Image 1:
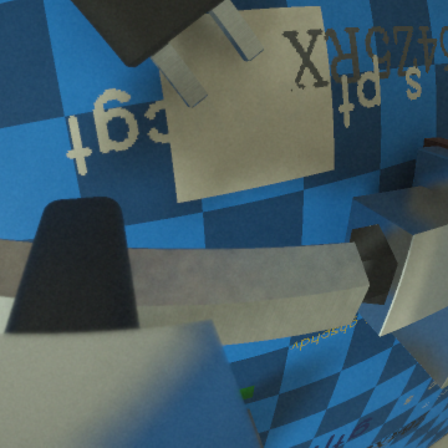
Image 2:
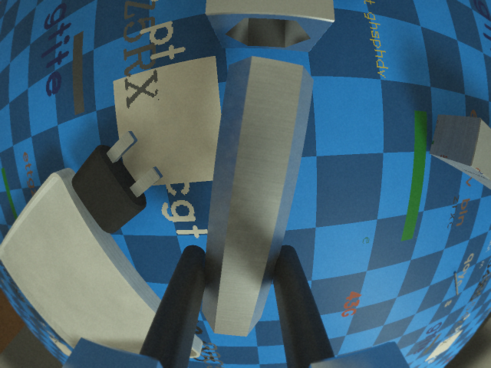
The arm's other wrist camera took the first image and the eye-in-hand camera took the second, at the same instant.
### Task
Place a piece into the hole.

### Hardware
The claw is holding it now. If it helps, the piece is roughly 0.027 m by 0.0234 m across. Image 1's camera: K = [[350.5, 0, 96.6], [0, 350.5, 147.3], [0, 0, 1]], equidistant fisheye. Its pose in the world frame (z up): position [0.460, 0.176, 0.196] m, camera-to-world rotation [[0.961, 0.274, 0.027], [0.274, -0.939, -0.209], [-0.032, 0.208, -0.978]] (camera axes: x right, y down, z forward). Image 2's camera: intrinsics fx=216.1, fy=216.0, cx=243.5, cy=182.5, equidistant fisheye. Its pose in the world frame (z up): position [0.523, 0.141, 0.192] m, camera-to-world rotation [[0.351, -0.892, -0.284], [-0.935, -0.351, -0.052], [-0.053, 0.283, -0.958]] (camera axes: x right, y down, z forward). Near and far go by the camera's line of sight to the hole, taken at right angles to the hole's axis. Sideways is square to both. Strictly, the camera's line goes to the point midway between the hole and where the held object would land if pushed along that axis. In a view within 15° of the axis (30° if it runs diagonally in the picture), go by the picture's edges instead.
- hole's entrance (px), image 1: [368, 265]
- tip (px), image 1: [339, 282]
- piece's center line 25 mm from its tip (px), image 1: [269, 290]
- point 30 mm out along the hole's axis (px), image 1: [290, 283]
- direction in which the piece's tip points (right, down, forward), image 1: [1.00, 0.06, 0.02]
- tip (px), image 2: [272, 71]
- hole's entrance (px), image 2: [268, 34]
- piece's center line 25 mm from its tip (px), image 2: [260, 149]
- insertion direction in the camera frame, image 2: [0.03, -0.96, -0.28]
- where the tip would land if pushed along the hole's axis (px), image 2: [272, 31]
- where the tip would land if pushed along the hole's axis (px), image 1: [372, 273]

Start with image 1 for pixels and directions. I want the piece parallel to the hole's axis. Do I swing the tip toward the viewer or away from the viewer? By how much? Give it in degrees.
toward, 6°

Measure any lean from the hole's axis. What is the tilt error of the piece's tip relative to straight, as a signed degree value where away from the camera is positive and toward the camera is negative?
+6°

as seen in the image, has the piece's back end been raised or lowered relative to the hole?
it's been raised.

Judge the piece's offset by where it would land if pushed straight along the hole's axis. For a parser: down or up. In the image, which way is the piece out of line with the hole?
down

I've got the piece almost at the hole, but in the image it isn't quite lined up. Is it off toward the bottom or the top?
bottom

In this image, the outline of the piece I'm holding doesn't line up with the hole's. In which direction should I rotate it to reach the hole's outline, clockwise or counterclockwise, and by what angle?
Counterclockwise, 3°.

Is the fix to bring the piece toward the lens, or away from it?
Away from the lens, 1 mm.

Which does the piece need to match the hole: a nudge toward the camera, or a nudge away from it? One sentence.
It needs a nudge away from the camera.
